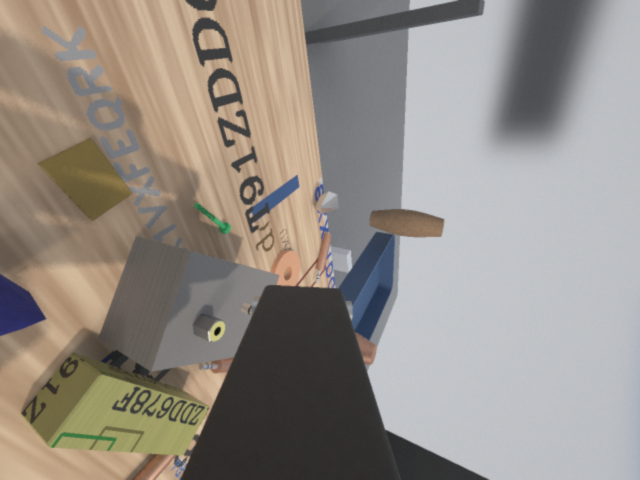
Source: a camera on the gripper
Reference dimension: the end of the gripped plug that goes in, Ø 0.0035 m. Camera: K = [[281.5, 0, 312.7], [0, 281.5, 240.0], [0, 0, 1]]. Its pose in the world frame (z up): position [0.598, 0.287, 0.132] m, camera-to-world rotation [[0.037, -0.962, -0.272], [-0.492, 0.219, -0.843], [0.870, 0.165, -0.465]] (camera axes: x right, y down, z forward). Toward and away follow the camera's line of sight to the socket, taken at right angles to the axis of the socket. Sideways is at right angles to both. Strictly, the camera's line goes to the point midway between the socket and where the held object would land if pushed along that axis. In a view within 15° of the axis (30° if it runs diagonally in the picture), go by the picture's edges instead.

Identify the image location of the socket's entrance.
x=217, y=331
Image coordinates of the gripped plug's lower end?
x=242, y=307
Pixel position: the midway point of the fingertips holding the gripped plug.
x=301, y=319
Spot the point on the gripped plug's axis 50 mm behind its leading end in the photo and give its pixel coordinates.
x=361, y=350
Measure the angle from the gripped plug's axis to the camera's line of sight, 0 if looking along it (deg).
53 degrees
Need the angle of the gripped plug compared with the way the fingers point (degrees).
60 degrees
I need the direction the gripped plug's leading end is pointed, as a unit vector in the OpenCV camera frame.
[-0.87, -0.17, 0.46]
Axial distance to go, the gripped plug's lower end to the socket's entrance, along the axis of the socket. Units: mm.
11.5 mm
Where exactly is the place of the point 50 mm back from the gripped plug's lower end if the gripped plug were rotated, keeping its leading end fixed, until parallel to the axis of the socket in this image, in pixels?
x=361, y=350
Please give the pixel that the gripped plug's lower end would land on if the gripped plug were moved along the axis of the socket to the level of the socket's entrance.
x=222, y=299
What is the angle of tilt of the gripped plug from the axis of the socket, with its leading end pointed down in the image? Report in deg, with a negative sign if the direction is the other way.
0
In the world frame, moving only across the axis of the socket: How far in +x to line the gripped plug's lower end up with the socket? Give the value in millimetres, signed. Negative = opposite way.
-13.2
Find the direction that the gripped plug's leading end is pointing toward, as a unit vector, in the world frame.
[0.00, 0.00, -1.00]
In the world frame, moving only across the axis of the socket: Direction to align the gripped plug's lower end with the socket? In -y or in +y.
+y
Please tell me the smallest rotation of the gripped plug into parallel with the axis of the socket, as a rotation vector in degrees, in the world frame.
[0, 0, 0]
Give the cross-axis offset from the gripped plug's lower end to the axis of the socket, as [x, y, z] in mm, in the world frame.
[-13.2, 3.5, 0.0]
